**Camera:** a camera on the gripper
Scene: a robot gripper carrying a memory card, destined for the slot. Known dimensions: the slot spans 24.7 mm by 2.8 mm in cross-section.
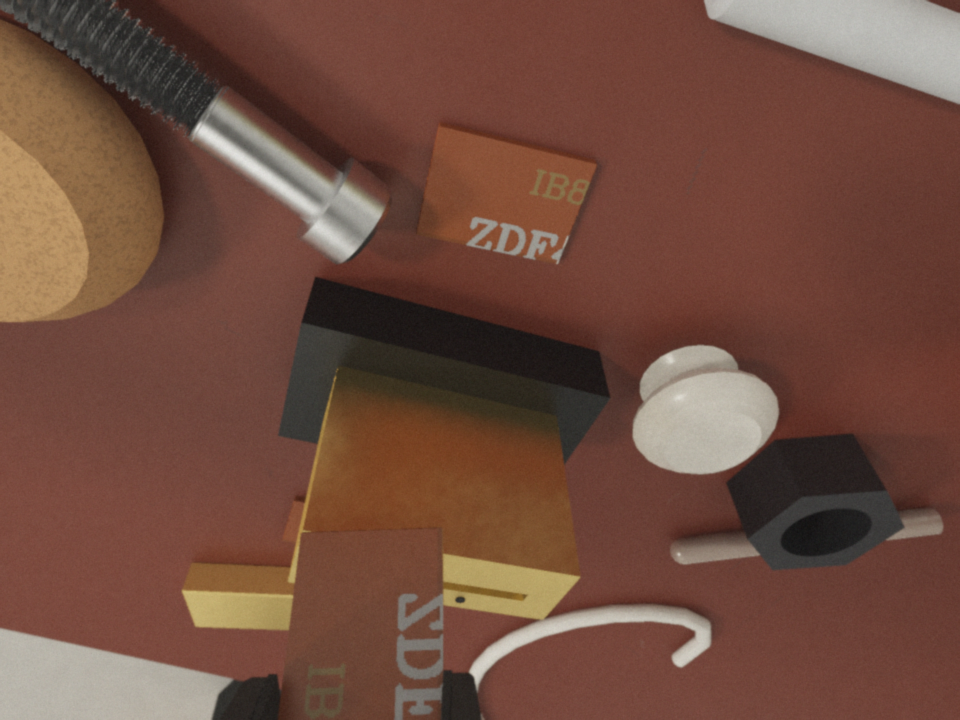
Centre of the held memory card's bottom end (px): [372, 531]
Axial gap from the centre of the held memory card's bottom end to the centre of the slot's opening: 0.6 mm
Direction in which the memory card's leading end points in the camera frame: [-0.04, -0.83, 0.56]
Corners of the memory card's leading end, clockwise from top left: [300, 531], [442, 526], [443, 531], [303, 535]
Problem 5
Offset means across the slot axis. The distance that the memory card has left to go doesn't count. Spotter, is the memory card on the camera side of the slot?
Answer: Yes
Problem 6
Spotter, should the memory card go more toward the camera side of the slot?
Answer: No
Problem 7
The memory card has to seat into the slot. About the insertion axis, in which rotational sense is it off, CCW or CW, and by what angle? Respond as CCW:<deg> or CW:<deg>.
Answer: CCW:19.5
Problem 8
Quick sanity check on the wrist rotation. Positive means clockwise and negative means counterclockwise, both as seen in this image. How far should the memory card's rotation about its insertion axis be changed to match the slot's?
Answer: 19.5°
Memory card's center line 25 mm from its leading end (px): [363, 695]
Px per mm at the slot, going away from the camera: 2.6
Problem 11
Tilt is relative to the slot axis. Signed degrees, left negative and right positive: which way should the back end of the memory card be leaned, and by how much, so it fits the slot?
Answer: -2.3°
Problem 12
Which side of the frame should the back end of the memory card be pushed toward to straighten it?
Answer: Left
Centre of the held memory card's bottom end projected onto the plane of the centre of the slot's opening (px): [373, 528]
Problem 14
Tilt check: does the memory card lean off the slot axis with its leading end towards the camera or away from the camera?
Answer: Towards
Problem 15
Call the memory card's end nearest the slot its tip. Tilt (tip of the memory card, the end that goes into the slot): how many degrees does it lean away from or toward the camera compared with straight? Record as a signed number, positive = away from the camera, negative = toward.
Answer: -13.8°
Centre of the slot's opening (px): [466, 588]
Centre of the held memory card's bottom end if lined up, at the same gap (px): [466, 591]
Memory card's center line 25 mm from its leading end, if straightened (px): [354, 685]
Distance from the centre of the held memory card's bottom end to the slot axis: 26.6 mm
